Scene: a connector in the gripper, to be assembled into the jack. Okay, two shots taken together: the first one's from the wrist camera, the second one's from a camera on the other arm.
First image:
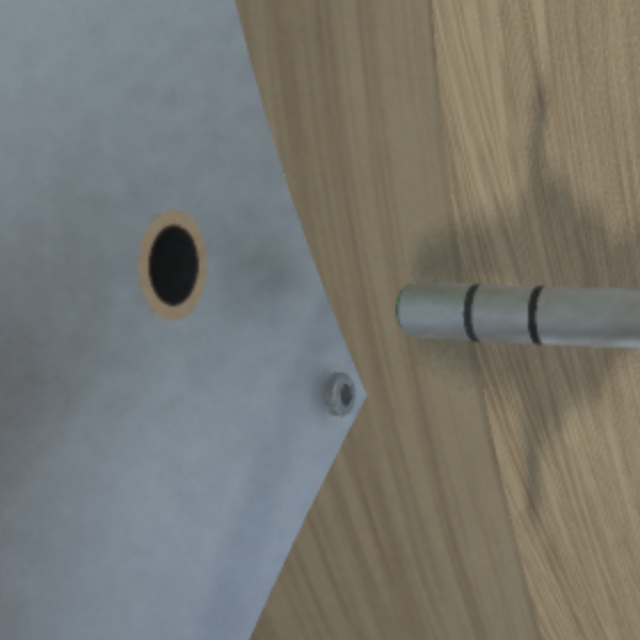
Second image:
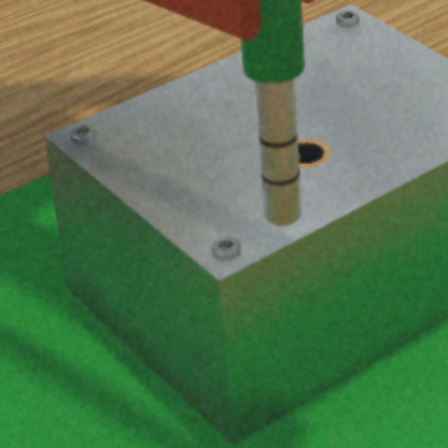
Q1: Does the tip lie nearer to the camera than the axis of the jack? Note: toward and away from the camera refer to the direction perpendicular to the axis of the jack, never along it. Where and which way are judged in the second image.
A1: yes
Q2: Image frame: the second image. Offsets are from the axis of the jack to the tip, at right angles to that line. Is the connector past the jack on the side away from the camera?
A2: No
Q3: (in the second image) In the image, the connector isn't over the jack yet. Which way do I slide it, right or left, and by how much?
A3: Right, 5 mm
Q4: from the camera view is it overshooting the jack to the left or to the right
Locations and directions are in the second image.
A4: to the left
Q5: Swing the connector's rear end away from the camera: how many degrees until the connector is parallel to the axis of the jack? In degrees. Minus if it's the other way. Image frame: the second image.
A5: 0.0
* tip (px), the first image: (404, 309)
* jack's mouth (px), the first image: (173, 265)
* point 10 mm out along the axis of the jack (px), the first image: (258, 270)
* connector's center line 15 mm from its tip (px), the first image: (524, 314)
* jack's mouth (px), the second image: (305, 153)
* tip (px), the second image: (283, 218)
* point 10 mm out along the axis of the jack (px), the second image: (303, 108)
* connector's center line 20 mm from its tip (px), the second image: (277, 119)
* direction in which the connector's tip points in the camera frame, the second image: [0.03, 0.89, 0.45]
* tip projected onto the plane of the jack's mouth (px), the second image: (285, 257)
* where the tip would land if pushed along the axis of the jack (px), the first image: (344, 305)
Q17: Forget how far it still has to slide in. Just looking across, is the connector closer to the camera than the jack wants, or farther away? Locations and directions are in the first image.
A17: farther away
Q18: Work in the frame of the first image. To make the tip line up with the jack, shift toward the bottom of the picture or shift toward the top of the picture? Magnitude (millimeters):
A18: 3 mm up
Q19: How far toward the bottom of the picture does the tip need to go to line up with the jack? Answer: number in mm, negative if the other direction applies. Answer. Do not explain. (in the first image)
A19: -3
